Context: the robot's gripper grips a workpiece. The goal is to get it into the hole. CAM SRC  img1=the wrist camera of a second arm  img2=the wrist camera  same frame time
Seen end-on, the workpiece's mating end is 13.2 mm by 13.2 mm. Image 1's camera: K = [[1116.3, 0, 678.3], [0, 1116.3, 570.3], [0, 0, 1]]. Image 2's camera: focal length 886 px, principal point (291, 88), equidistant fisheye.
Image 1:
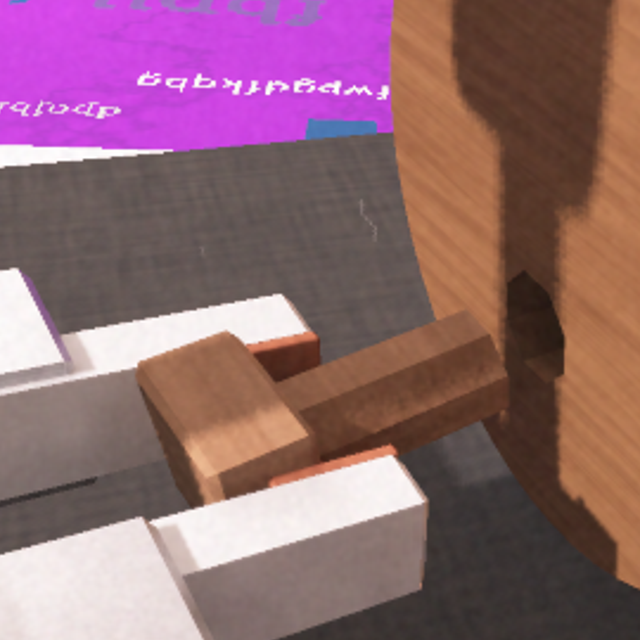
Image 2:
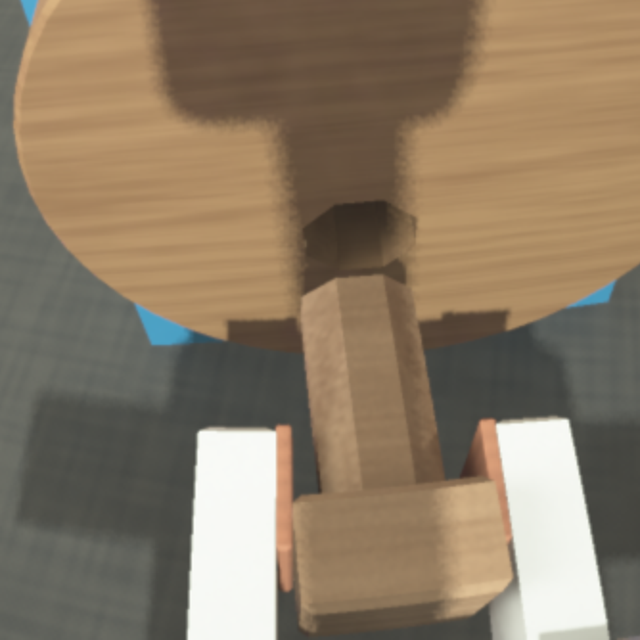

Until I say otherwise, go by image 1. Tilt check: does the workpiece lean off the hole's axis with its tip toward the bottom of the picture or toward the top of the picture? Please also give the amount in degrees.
up, 4°
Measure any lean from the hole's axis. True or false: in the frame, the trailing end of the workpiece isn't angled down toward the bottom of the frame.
False
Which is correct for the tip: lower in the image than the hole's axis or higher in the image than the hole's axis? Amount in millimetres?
lower, 2 mm
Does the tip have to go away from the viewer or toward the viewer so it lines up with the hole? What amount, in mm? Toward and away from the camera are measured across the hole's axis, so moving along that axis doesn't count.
toward, 3 mm
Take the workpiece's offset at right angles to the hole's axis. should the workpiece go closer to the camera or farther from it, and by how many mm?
closer to the camera, 3 mm
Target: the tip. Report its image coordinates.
(479, 361)
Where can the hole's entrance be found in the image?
(535, 328)
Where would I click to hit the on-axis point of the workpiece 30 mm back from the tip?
(258, 454)
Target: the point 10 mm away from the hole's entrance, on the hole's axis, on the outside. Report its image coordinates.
(466, 349)
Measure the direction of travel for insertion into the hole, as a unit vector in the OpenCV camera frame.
[0.80, -0.37, 0.48]
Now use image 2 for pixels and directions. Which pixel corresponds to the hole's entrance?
(360, 237)
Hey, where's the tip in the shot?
(355, 303)
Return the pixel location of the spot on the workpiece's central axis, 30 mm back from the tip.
(388, 545)
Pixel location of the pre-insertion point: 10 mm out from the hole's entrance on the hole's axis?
(368, 305)
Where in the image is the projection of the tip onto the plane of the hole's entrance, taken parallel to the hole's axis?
(350, 254)
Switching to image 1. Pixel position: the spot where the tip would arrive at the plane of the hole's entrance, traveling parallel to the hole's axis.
(529, 345)
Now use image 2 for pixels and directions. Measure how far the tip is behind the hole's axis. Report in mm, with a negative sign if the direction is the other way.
3
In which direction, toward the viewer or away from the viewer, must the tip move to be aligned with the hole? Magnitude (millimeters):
toward, 3 mm
